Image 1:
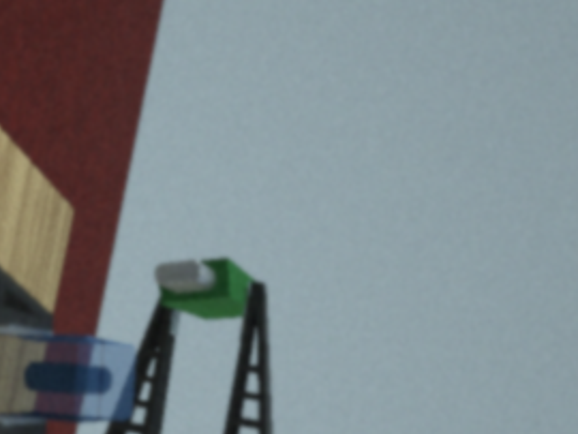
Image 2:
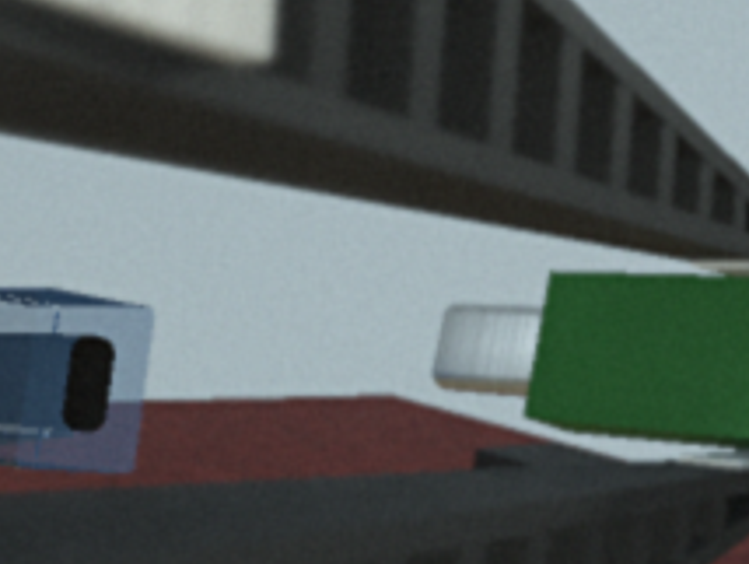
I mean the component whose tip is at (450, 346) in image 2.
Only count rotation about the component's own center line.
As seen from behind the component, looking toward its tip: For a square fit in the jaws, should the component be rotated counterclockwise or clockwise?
Counterclockwise
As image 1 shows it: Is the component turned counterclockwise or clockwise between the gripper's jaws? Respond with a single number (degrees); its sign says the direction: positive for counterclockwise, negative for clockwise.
11.6
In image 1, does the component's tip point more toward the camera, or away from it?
Toward
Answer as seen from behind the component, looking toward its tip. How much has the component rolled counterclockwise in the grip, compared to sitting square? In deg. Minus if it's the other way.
-11.6
